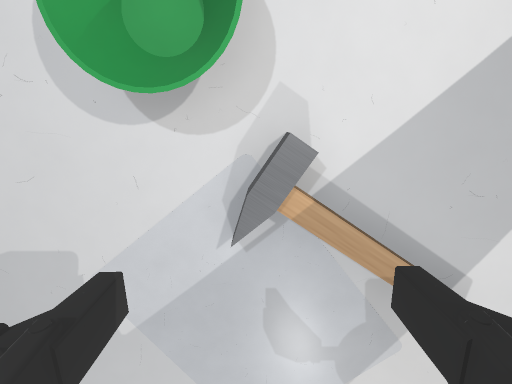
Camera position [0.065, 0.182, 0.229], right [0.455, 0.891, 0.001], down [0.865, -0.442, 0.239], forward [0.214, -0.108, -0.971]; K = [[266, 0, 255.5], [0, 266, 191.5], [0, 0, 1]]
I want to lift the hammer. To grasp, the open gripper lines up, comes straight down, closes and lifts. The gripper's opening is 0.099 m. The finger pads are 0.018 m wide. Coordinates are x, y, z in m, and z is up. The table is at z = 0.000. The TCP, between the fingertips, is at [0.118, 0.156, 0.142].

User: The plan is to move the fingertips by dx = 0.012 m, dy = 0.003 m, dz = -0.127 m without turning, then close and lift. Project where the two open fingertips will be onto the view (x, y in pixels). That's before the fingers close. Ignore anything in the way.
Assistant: [208, 210] and [325, 208]

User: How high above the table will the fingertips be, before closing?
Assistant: 0.015 m

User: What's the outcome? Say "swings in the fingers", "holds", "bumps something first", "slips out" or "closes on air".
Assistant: bumps something first

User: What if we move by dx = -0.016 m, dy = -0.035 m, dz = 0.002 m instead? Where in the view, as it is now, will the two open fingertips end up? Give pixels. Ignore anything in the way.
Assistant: [17, 301] and [288, 295]

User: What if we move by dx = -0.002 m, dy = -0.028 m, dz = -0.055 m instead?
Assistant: [127, 252] and [297, 248]
